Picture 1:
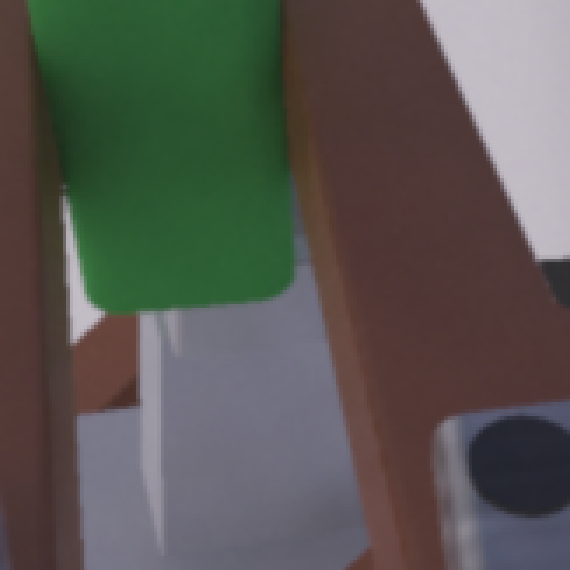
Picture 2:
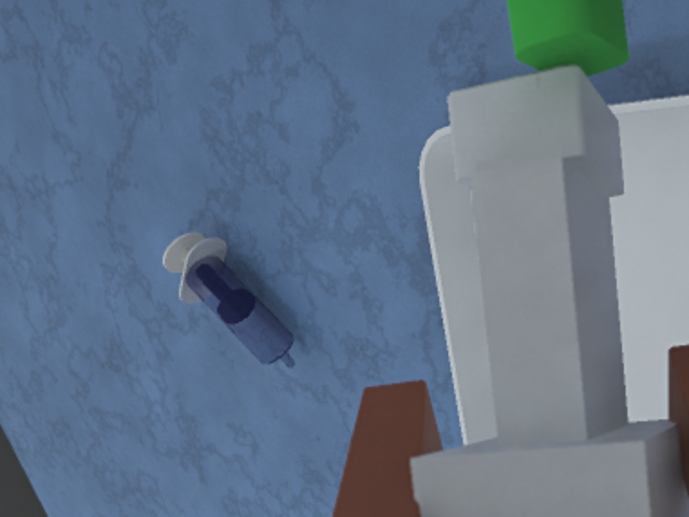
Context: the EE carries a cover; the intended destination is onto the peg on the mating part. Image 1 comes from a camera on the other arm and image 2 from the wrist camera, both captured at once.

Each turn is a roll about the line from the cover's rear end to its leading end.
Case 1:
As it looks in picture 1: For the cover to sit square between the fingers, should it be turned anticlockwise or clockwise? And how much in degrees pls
anticlockwise, 16°

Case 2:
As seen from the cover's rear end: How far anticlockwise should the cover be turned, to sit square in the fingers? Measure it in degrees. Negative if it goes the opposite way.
-16

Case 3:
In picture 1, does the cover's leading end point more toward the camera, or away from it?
toward

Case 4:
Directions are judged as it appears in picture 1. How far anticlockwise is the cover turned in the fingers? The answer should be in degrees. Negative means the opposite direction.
-16
